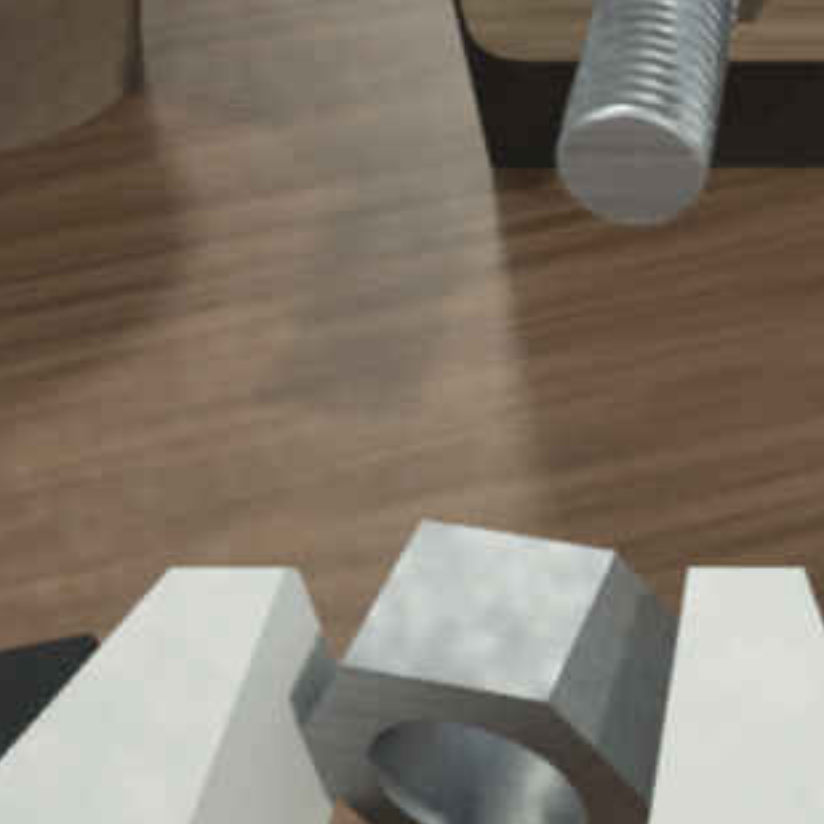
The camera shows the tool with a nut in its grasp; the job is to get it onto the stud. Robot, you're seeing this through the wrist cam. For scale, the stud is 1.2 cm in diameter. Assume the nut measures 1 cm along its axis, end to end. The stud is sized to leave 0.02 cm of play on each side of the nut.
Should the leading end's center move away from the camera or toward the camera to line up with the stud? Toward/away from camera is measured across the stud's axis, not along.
Away
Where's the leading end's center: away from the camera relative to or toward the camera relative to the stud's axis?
Toward
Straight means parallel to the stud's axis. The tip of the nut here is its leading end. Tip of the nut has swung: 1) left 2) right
2
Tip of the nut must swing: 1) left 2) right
1
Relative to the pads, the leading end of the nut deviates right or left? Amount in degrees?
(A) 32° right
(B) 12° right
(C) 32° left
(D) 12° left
B
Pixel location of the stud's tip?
(630, 171)
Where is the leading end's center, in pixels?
(547, 641)
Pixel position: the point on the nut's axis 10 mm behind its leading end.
(478, 787)
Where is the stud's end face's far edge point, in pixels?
(619, 226)
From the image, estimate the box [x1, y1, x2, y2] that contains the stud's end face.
[555, 112, 704, 227]
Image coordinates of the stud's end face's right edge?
(703, 188)
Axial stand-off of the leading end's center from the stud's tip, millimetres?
47.3 mm
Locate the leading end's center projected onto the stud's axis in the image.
(520, 671)
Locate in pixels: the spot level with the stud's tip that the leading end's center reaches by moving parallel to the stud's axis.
(653, 142)
